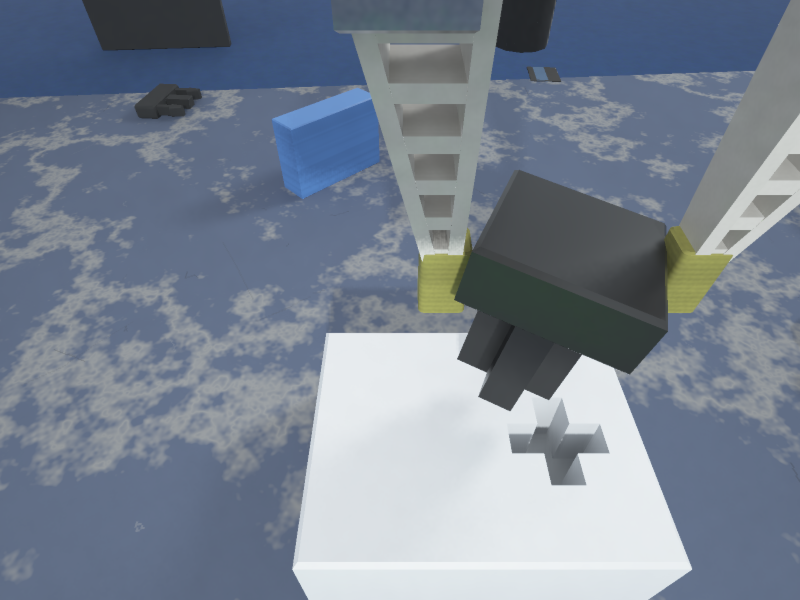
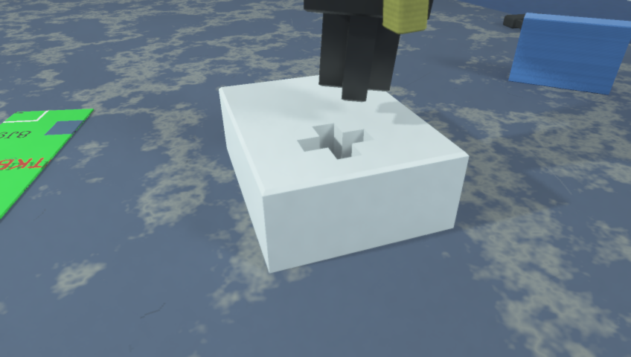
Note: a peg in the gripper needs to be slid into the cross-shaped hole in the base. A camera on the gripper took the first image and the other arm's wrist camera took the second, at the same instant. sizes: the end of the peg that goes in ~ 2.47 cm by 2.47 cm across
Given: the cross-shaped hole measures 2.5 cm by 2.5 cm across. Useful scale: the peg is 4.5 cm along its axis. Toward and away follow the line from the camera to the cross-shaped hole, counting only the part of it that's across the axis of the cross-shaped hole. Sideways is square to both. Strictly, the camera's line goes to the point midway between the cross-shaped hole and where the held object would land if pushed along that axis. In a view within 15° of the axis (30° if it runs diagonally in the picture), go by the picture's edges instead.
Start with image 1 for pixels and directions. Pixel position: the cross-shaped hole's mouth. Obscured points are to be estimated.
(557,438)

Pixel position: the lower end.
(504,370)

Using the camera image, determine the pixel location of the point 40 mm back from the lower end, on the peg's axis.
(570,253)

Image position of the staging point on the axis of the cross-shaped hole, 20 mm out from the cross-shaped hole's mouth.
(577,395)

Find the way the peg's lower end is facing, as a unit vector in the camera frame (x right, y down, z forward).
[-0.18, 0.69, 0.70]

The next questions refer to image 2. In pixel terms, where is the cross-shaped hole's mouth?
(335,139)

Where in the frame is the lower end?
(353,84)

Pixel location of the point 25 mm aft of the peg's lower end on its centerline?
(362,14)

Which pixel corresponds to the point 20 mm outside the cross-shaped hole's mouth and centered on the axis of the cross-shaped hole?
(336,83)

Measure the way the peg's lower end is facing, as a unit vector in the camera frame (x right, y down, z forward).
[-0.05, 0.74, 0.68]

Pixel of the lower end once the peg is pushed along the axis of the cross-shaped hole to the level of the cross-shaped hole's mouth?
(352,118)

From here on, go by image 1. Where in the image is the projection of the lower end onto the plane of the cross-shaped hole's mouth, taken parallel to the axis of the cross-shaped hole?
(497,398)

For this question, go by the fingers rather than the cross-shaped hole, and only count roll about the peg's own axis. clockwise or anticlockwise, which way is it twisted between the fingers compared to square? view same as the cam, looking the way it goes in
clockwise

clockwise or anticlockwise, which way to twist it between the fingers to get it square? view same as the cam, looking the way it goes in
anticlockwise

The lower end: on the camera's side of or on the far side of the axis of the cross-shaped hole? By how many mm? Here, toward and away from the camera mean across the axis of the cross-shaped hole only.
far side, 4.5 mm

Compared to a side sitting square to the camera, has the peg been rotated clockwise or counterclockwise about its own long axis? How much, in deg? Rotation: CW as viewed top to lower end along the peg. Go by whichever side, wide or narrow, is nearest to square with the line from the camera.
counterclockwise, 8°

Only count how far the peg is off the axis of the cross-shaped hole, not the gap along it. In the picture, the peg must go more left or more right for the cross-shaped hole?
More right

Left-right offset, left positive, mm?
17.9 mm

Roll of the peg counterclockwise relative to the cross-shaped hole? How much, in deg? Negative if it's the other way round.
-23

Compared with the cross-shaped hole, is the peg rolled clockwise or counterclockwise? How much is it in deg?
clockwise, 23°

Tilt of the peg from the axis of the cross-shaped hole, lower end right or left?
left

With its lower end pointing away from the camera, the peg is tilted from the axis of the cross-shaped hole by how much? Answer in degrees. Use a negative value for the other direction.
-5

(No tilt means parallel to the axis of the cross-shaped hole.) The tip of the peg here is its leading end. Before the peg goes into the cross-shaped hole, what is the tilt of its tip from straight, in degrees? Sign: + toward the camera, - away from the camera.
+5°
